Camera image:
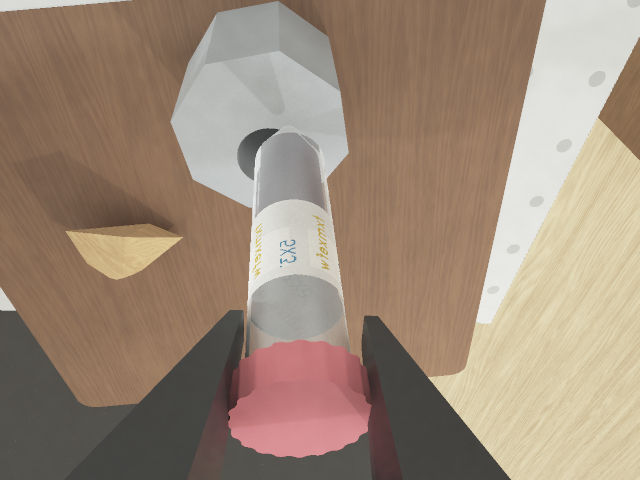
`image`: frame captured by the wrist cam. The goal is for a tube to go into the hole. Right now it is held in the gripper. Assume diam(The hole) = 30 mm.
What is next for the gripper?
Move the tube 8 mm to the left and 16 mm further from the camera. Then slide it straight in.
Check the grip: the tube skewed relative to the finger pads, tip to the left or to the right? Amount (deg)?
5 degrees left
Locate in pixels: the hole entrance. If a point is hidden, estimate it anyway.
(270, 157)
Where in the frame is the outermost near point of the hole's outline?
(269, 128)
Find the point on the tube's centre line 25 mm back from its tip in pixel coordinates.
(289, 164)
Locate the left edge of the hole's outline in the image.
(236, 157)
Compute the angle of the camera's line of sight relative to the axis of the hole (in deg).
32
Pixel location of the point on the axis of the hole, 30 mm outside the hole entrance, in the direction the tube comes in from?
(269, 196)
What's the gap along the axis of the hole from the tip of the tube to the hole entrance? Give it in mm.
5 mm
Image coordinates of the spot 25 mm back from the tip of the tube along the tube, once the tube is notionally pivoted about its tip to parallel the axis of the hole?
(289, 164)
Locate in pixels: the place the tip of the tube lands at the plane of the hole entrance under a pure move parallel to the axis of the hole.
(288, 126)
